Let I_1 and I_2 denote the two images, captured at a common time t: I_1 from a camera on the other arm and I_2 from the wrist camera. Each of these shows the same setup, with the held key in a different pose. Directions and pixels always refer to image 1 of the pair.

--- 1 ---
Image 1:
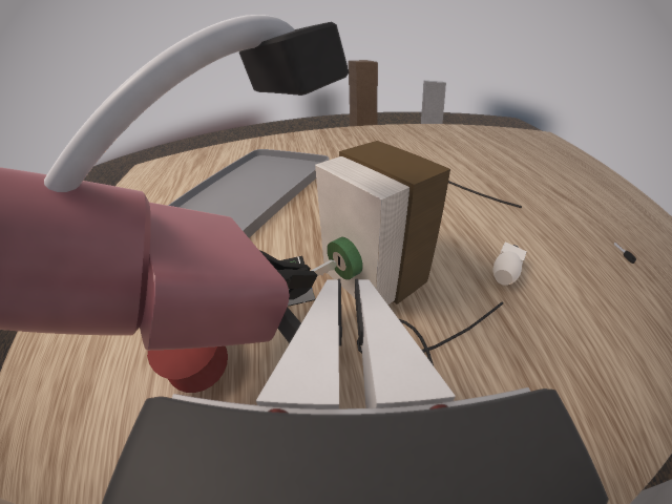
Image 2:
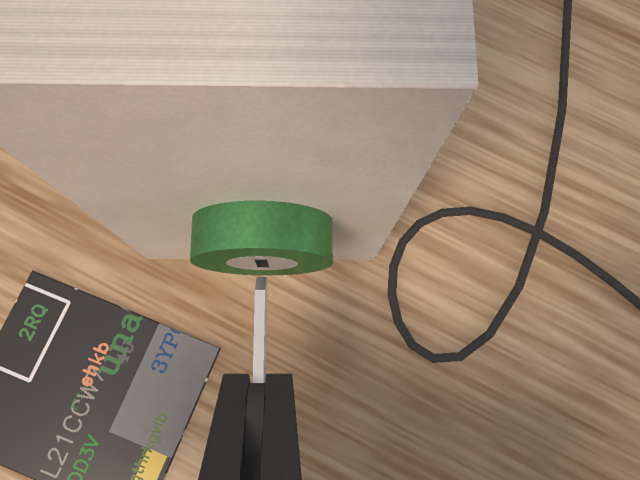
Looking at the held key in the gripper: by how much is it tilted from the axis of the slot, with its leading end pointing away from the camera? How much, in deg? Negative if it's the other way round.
0
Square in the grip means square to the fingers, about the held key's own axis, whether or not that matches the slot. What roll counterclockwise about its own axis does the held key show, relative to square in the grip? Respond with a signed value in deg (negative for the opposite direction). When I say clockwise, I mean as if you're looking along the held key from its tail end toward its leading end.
0
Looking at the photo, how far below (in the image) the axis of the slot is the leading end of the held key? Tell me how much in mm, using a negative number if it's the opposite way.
0.0
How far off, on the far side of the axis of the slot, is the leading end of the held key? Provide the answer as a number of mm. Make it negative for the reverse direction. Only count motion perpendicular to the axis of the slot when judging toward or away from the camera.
0.0

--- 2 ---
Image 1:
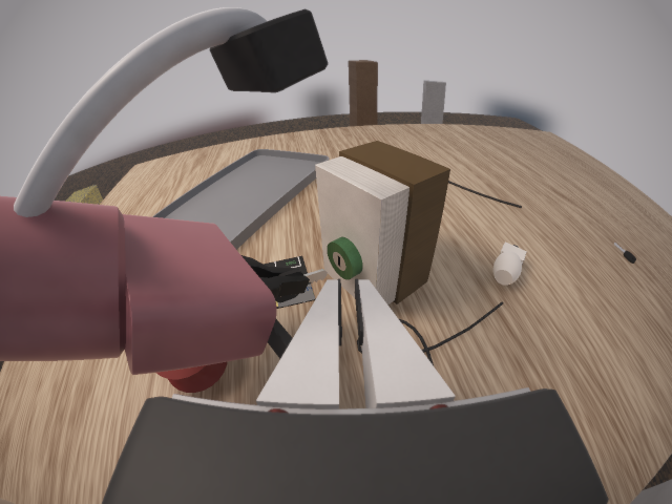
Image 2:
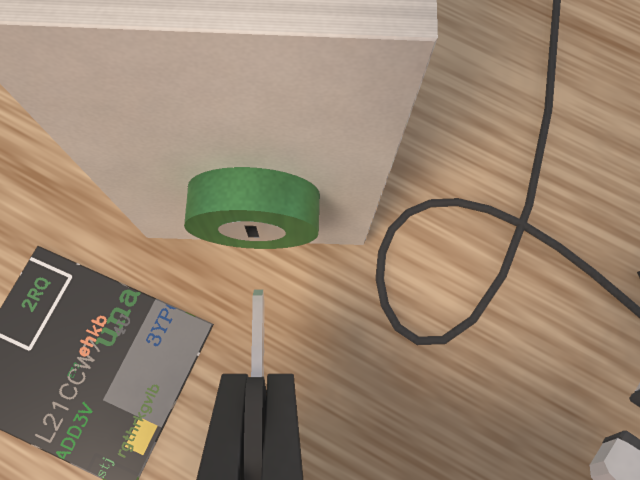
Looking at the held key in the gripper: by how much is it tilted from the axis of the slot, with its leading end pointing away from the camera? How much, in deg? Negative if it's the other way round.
16
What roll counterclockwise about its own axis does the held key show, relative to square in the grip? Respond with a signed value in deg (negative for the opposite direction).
0
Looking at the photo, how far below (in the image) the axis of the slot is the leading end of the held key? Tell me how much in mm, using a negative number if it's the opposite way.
3.0

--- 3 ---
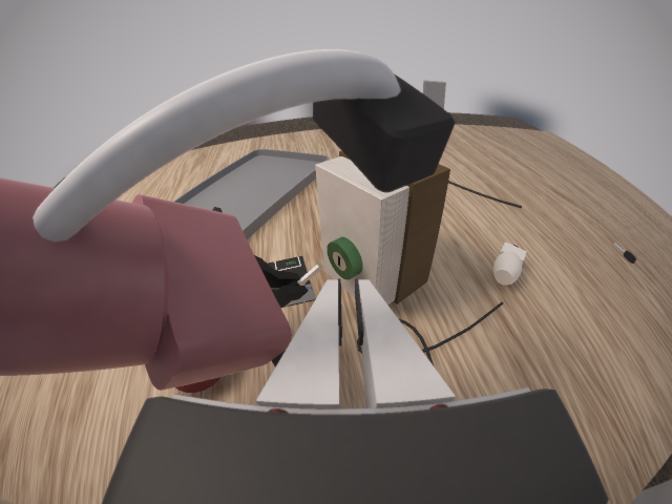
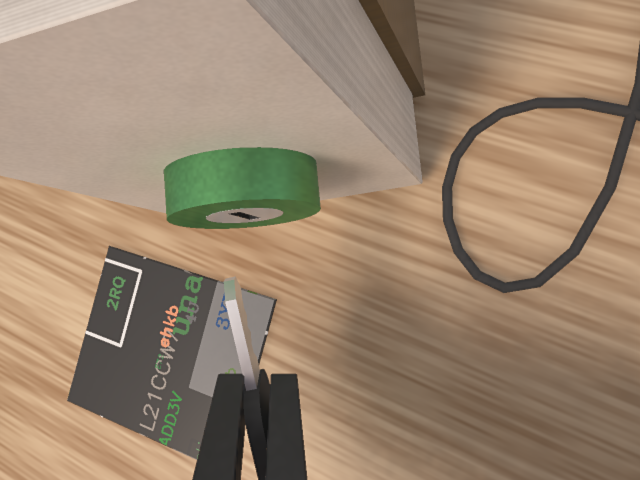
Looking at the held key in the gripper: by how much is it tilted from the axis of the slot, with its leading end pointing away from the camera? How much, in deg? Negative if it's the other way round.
-14
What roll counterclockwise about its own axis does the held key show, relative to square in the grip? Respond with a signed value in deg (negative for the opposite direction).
0
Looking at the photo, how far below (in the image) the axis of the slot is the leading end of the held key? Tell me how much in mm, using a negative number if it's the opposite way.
-3.3
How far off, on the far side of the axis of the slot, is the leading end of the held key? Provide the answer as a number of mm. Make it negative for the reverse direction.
1.9

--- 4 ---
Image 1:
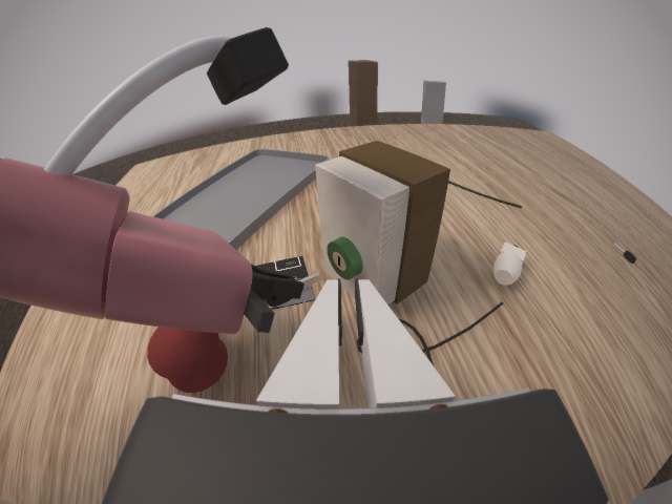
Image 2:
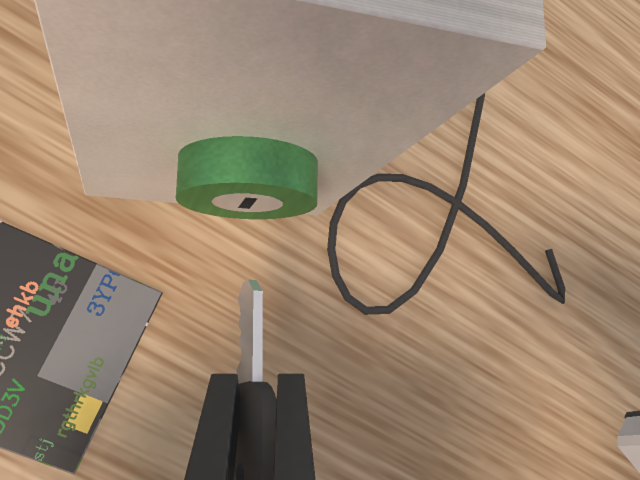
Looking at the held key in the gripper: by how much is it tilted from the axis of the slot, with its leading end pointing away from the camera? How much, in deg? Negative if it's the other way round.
6
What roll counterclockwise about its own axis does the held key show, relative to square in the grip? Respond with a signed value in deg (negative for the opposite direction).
-27
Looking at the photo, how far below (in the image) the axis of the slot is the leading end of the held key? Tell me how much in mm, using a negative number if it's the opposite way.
3.2
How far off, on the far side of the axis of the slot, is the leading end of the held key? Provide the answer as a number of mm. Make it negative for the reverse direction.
1.1

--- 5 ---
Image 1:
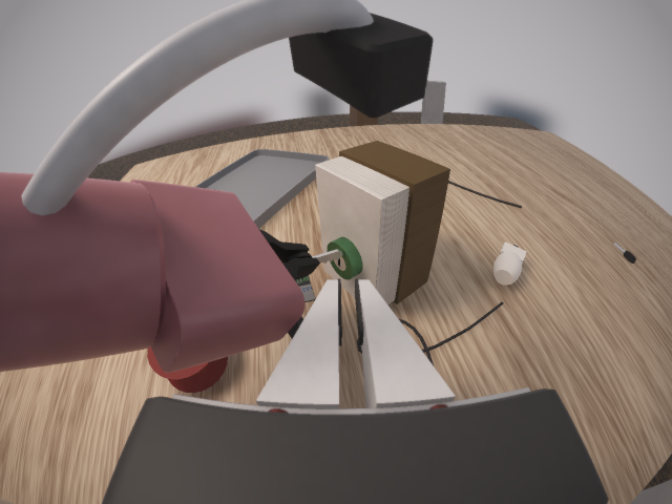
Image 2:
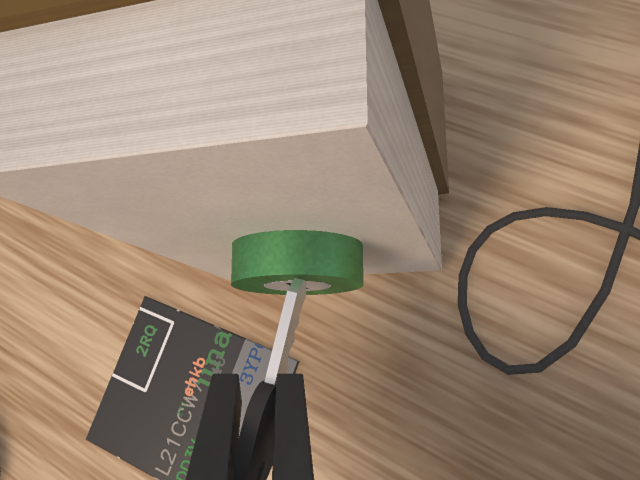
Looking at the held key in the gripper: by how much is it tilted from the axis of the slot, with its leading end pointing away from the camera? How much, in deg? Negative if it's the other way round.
-10
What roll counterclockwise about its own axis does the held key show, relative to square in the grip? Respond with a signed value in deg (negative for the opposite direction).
12
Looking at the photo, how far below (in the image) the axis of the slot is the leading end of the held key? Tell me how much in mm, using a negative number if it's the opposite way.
-3.8
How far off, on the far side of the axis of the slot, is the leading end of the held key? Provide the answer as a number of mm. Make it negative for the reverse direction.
-10.2

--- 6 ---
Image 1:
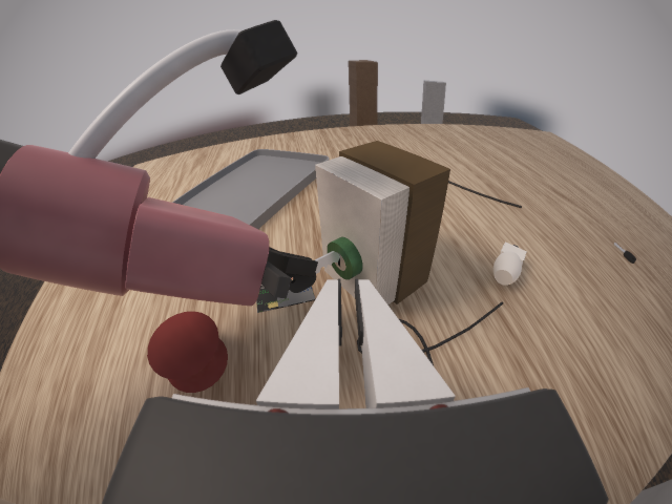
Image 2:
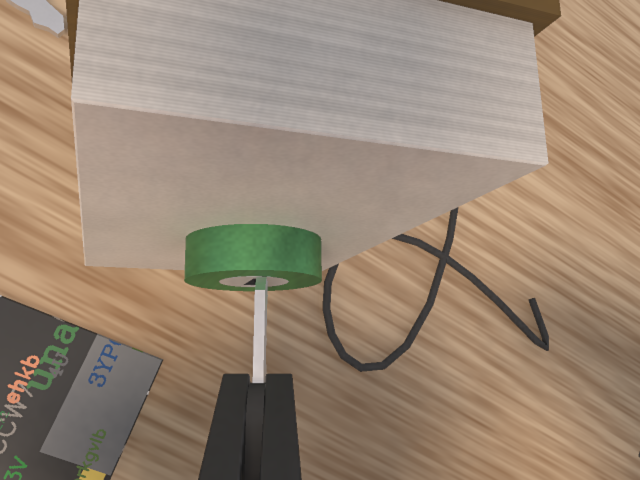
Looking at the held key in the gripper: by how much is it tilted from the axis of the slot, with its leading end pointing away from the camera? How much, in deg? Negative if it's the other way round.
-1
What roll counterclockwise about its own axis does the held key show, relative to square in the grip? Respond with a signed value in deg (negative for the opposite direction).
0
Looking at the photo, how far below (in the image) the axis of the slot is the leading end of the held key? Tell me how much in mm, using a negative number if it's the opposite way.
-3.8
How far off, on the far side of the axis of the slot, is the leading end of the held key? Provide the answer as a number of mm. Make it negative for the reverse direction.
-4.4
